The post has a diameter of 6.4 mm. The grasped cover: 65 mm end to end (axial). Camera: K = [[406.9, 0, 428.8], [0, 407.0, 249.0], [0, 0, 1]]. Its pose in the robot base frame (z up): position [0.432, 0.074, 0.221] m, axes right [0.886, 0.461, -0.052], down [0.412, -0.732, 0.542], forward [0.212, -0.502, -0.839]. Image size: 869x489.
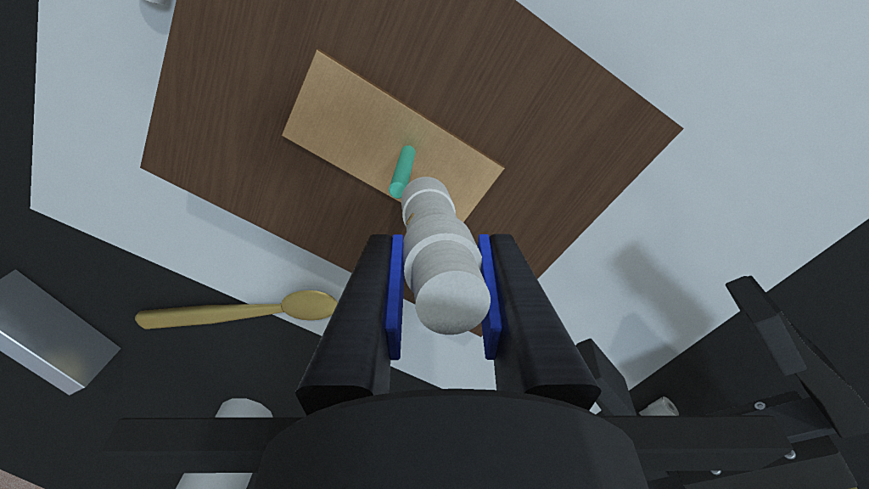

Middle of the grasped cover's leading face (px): x=425, y=200
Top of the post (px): x=397, y=191
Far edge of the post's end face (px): x=396, y=197
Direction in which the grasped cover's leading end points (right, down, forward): [-0.09, -0.43, 0.90]
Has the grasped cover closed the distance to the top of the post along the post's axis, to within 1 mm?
No
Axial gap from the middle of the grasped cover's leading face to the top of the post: 6.7 mm
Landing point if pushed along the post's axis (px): x=426, y=191
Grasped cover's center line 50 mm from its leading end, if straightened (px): x=412, y=292
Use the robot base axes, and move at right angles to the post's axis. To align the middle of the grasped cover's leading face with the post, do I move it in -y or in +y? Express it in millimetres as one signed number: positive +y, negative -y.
-4.8
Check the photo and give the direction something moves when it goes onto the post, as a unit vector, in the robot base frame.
[0.00, 0.00, -1.00]
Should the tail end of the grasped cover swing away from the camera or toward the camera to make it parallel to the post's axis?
Away
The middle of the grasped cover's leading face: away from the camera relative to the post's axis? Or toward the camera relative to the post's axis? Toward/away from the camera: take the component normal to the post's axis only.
Toward
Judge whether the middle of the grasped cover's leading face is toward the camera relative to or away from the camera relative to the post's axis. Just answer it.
Toward
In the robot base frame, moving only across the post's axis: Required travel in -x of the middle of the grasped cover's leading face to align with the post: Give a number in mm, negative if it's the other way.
+9.2
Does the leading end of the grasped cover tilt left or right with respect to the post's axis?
Left
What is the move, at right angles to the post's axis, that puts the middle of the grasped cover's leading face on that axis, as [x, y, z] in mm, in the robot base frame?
[-9.2, -4.8, 0.0]
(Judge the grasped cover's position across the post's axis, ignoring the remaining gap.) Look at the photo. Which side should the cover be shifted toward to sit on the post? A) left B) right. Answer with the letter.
A
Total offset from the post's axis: 10.4 mm
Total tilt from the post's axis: 11.2°
